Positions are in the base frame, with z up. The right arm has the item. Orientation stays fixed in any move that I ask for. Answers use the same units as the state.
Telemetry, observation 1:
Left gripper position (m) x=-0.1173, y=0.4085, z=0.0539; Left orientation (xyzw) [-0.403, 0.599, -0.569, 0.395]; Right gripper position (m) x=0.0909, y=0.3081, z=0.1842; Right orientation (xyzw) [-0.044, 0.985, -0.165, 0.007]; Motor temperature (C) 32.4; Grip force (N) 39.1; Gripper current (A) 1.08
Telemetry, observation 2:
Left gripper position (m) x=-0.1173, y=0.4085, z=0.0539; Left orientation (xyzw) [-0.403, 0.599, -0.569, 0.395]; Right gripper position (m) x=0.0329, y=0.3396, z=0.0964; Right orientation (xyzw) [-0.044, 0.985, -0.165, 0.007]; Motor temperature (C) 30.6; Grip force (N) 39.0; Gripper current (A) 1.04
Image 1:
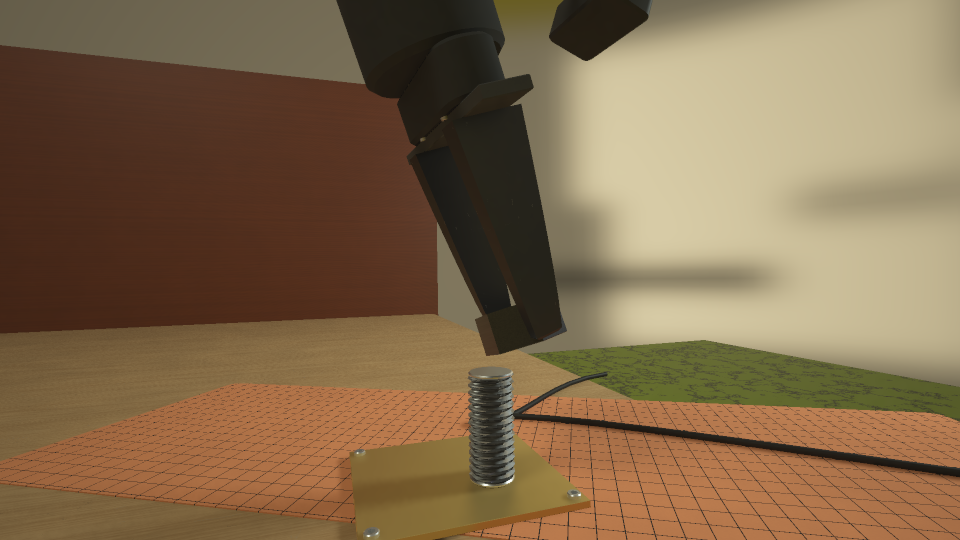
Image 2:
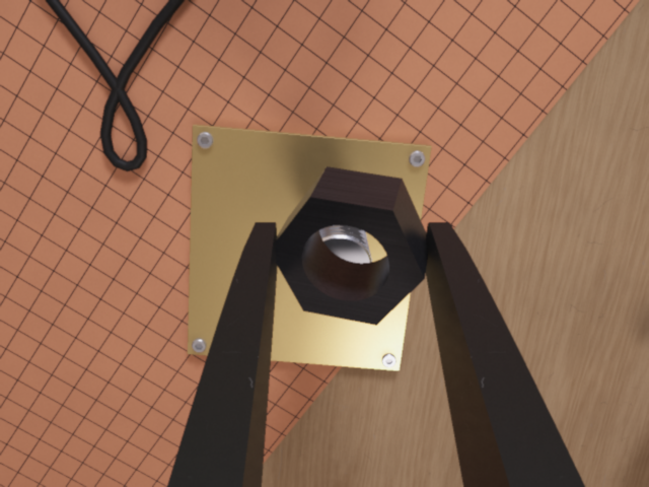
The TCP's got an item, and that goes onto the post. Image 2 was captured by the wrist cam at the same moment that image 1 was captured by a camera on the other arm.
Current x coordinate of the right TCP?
0.0329 m

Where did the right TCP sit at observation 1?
x=0.0909, y=0.3081, z=0.1842

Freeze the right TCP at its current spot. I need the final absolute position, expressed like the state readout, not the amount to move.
x=0.0329, y=0.3396, z=0.0964
